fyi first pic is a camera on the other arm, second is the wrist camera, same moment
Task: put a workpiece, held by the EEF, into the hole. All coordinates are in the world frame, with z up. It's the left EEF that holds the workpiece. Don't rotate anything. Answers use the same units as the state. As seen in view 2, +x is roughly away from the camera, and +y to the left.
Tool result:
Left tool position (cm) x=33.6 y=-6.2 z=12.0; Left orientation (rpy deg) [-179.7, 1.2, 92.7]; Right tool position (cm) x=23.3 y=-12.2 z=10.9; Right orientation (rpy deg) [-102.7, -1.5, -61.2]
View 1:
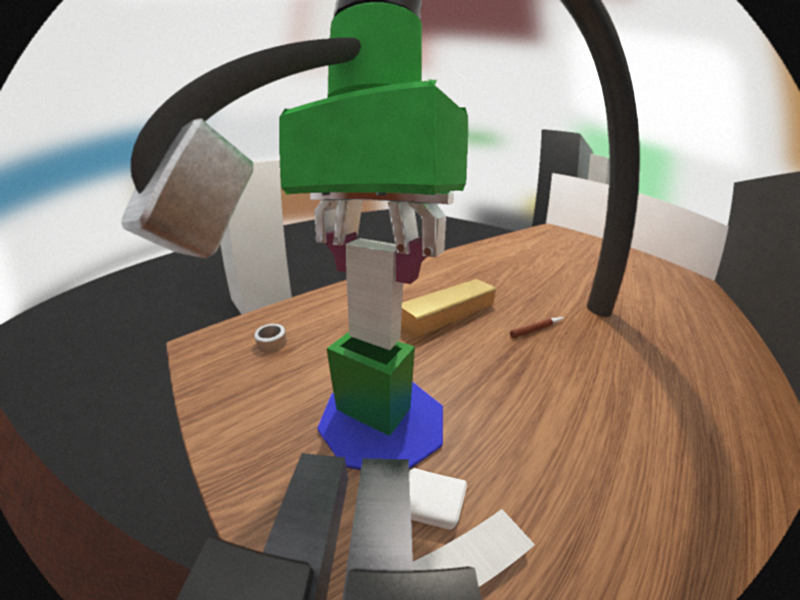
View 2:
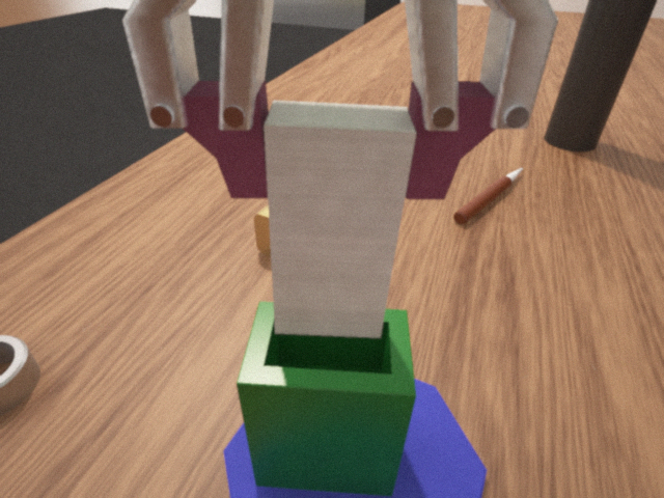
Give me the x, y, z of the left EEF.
x=33.6 y=-6.2 z=12.0
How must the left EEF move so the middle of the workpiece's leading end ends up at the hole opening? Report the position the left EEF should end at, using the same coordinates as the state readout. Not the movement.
x=32.9 y=-6.3 z=11.6
